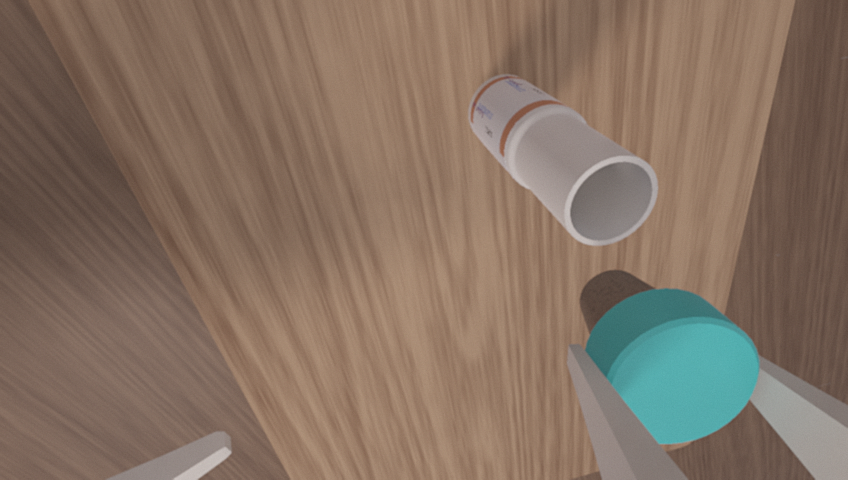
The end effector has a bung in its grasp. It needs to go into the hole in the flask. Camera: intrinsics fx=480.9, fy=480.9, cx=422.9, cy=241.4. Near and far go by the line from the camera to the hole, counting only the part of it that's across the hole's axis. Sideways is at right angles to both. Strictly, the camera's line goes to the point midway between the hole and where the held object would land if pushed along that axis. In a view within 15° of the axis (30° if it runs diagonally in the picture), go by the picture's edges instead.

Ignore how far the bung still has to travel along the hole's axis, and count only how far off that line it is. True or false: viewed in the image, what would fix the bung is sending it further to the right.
True

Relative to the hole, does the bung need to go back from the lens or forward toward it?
Forward toward the lens, 17.3 mm.

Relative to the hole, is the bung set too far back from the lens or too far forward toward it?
Too far back from the lens, 17.3 mm.

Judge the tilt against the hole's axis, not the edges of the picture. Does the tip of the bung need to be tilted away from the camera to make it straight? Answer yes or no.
no
